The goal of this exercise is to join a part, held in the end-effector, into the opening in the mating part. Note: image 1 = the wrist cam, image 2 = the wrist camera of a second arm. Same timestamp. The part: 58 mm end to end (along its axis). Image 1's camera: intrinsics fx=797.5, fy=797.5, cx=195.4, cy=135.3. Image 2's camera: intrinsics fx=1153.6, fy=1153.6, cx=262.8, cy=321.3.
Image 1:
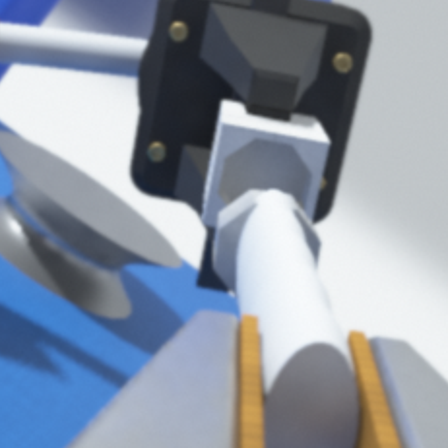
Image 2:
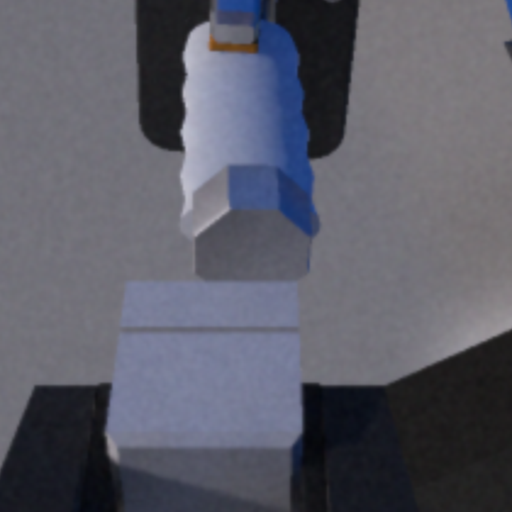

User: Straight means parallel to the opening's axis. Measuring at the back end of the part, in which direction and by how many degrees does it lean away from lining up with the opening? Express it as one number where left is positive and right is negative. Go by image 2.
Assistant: +2°
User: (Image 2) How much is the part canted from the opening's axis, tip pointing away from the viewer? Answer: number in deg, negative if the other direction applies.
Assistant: -1
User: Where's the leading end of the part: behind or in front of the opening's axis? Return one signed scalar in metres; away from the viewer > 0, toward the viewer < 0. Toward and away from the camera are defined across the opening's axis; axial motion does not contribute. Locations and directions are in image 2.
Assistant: 0.000
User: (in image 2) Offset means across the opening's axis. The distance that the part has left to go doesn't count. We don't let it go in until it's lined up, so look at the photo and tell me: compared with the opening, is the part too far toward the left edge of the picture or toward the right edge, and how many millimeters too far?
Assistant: Toward the right edge, 4 mm
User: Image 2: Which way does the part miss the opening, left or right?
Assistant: right
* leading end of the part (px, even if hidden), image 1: x=263, y=236
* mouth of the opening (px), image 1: x=265, y=184
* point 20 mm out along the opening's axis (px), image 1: x=271, y=218
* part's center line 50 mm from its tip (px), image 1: x=297, y=385
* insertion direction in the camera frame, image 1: [0.04, -0.21, 0.98]
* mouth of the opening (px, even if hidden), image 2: x=214, y=344
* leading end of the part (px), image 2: x=251, y=255
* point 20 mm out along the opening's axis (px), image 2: x=219, y=240
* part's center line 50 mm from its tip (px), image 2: x=241, y=65
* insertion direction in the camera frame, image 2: [0.00, 0.67, -0.74]
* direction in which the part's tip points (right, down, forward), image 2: [0.04, 0.66, -0.75]
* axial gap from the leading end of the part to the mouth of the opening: 0.017 m
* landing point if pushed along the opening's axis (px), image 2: x=250, y=343
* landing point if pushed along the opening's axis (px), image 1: x=259, y=206
